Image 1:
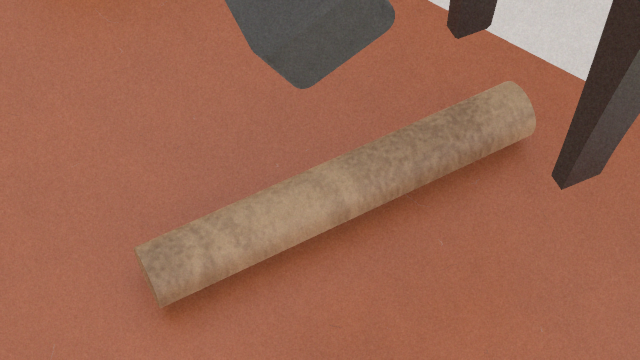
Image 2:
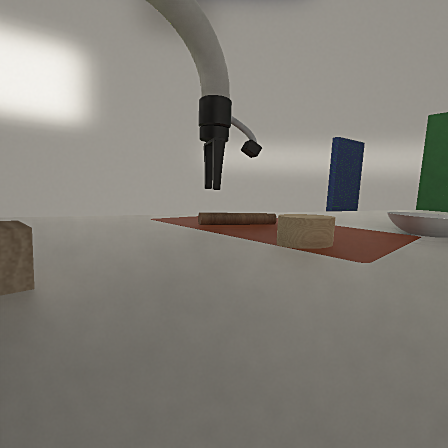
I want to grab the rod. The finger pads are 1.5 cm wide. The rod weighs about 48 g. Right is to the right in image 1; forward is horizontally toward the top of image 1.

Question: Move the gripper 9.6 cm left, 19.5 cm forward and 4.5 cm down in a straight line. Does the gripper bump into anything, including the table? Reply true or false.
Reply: false
